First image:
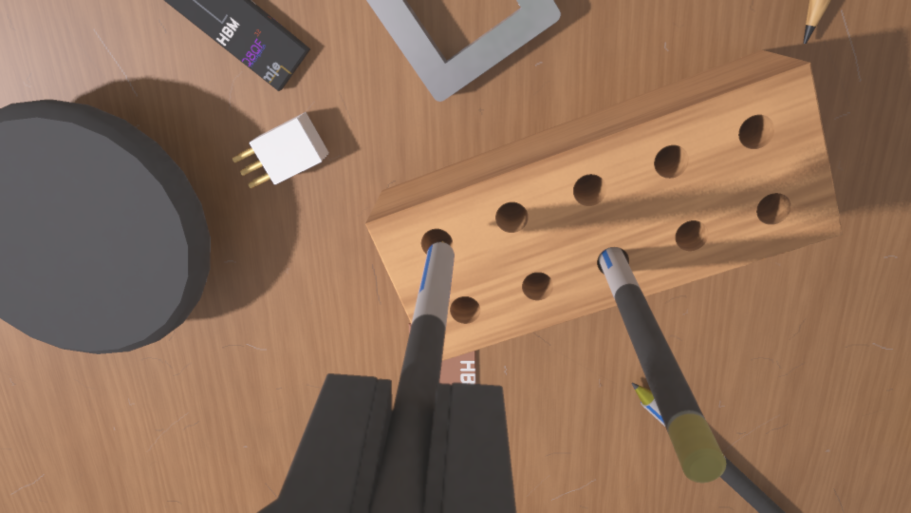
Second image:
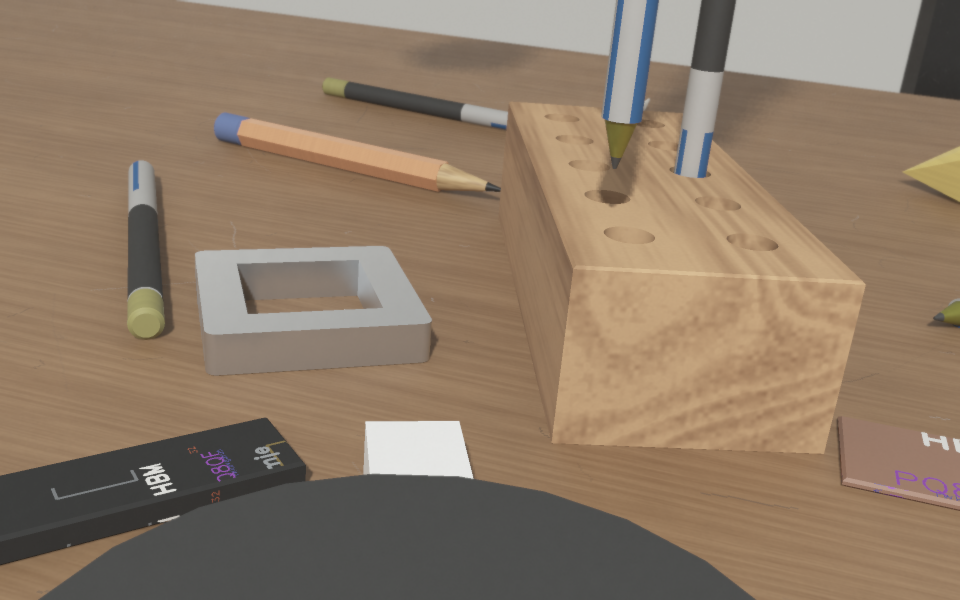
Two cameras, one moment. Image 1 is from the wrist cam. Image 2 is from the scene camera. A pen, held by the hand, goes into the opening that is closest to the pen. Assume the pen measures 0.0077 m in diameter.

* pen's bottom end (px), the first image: (442, 242)
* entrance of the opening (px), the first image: (436, 243)
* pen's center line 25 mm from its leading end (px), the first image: (437, 277)
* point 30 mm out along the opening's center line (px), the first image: (429, 283)
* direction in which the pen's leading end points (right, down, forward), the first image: [0.04, -0.38, 0.92]
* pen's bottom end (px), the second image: (614, 168)
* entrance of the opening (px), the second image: (629, 235)
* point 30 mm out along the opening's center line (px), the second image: (651, 81)
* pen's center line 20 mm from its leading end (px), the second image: (628, 64)
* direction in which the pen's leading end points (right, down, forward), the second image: [-0.08, 0.92, 0.39]
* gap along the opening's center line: 12.0 mm
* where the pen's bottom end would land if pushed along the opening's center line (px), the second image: (606, 226)
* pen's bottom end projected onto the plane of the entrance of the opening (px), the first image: (445, 228)
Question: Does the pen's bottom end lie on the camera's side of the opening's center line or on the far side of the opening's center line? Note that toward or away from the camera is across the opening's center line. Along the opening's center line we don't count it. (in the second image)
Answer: far side
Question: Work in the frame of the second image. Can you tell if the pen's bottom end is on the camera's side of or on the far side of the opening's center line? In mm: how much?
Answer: far side, 3.3 mm
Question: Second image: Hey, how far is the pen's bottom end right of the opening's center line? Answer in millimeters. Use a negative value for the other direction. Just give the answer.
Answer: -4.6
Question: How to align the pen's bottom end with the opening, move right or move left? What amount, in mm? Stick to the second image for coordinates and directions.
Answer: right, 4.6 mm
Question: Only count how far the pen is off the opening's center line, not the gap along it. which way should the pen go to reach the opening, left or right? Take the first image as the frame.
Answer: left
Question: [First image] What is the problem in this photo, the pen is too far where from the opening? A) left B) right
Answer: B
